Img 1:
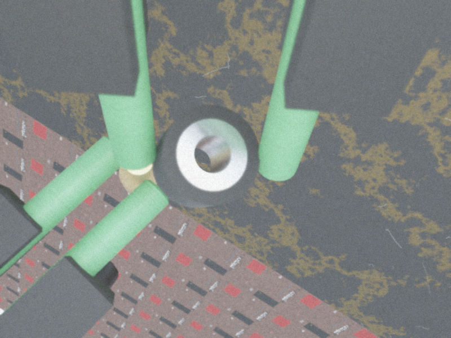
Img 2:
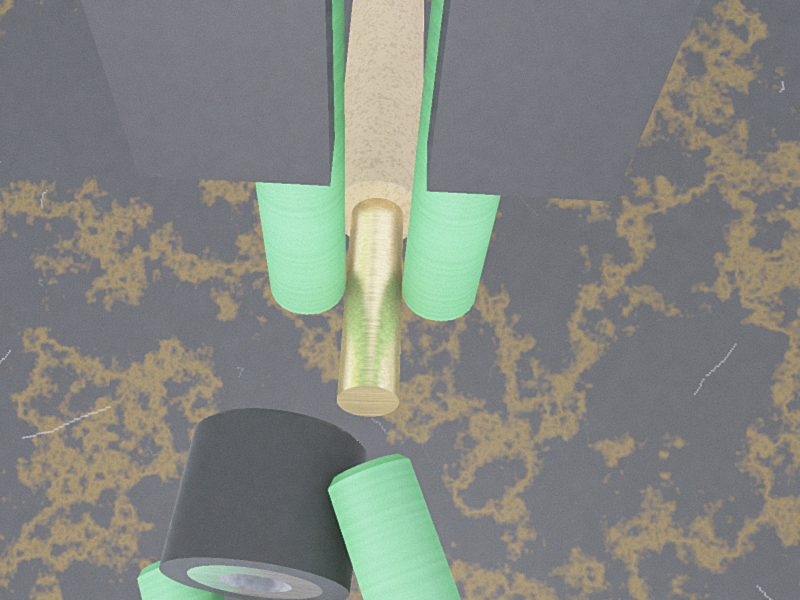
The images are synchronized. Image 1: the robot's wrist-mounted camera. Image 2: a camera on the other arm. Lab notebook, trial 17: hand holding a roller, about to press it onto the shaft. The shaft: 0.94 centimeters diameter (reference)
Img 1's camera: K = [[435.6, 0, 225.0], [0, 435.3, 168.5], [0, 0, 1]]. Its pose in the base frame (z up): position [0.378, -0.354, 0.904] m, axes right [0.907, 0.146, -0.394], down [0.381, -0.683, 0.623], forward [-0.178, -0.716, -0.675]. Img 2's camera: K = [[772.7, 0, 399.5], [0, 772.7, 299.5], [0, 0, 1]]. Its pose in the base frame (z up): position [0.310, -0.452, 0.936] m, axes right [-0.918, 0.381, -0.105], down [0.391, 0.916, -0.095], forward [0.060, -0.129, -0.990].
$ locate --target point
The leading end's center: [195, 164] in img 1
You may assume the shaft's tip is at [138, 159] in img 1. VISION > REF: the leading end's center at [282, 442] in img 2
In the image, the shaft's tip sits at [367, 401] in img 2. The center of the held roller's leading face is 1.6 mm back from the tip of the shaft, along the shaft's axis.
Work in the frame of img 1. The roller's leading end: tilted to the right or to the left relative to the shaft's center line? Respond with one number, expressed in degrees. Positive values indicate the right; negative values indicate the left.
-6
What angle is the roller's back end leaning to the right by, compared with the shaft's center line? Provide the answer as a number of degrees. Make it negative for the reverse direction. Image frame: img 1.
6
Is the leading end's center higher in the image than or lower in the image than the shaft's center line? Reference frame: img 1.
Lower
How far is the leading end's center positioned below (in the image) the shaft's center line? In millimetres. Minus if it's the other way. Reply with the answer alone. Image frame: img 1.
1.2
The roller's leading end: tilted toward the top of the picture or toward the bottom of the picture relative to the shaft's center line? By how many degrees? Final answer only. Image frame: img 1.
0 degrees
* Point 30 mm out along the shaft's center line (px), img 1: [136, 144]
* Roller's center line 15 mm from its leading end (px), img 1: [206, 157]
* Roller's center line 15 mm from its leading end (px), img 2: [264, 536]
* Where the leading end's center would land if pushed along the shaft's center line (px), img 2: [283, 433]
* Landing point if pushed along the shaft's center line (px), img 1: [194, 164]
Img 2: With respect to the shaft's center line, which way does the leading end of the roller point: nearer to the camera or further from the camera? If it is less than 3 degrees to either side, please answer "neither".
Nearer
